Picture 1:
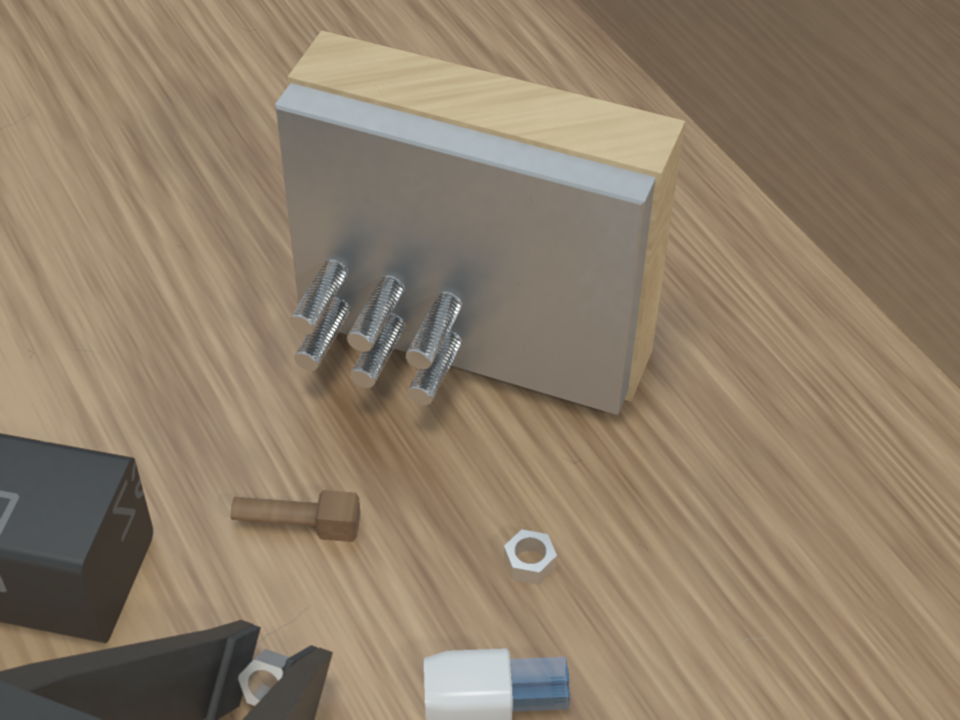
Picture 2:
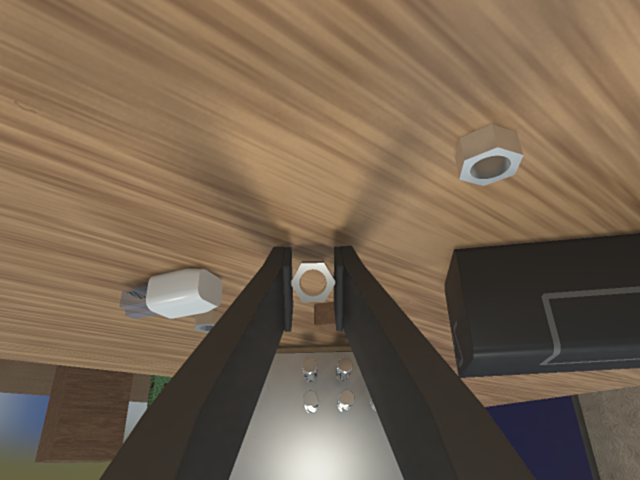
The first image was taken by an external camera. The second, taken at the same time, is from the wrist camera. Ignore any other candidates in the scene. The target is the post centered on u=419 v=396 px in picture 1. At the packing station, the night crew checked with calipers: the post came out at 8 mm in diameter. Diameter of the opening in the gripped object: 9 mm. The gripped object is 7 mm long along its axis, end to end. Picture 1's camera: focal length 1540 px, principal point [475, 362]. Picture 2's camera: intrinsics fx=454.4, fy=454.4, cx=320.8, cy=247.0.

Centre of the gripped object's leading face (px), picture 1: [274, 673]
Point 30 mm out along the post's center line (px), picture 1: [378, 473]
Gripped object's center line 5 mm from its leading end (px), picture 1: [266, 682]
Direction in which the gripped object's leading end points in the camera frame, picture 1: [0.28, -0.26, 0.93]
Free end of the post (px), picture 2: [309, 365]
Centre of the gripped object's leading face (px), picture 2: [313, 279]
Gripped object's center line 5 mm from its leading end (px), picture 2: [313, 281]
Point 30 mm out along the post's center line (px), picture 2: [309, 351]
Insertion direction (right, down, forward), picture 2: [-0.01, 0.45, 0.89]
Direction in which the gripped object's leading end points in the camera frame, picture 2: [0.00, -0.09, 1.00]
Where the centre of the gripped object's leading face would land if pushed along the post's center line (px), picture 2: [314, 347]
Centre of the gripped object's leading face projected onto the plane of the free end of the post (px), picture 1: [412, 414]

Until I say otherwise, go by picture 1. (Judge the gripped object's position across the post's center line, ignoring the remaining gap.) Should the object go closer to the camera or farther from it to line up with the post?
Closer

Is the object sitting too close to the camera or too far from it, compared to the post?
Too far

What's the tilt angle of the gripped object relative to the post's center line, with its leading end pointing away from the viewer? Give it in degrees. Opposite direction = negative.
31

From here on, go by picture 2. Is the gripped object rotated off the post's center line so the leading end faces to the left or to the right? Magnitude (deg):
1° right

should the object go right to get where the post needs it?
no
